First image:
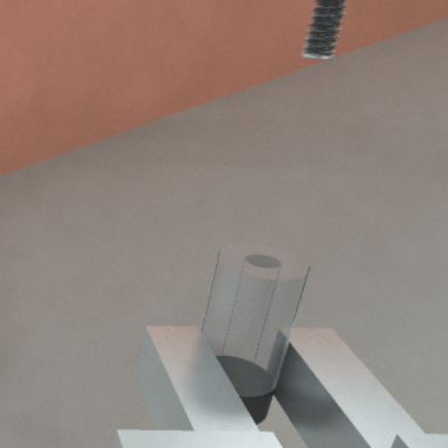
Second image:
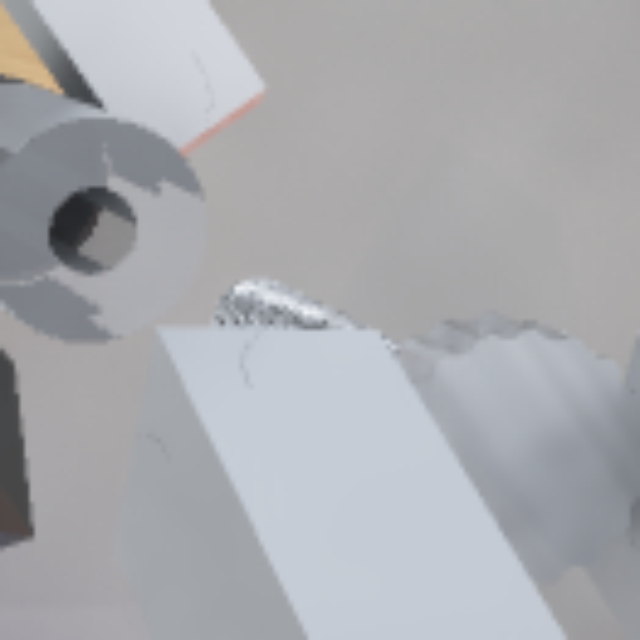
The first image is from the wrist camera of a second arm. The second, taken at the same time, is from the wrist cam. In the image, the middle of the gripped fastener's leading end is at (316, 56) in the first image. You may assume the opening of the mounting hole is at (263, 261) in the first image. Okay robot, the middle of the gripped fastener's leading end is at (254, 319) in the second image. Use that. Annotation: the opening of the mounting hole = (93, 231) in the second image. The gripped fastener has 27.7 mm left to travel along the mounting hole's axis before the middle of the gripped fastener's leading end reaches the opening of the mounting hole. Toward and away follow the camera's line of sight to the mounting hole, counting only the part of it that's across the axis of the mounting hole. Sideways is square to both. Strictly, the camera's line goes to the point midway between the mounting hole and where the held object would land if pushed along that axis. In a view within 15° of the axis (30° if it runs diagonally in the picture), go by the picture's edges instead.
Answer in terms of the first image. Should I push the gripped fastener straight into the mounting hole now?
Yes. It's lined up and straight, so push it straight in.
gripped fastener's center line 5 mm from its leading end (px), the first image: (328, 12)
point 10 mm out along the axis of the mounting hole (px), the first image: (280, 193)
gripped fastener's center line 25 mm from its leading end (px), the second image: (467, 434)
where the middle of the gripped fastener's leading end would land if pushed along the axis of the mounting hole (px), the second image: (92, 231)
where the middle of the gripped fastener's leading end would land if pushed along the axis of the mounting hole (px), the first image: (263, 261)
